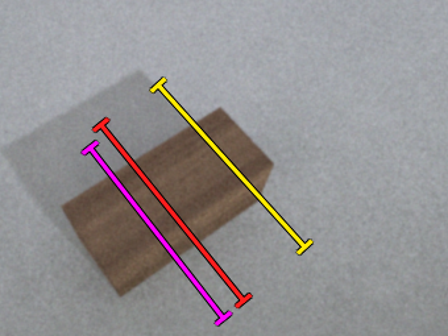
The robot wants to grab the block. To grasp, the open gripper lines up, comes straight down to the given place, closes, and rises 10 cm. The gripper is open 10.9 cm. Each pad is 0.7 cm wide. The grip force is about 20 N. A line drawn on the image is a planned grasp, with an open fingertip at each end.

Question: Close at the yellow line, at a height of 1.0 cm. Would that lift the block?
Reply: Yes
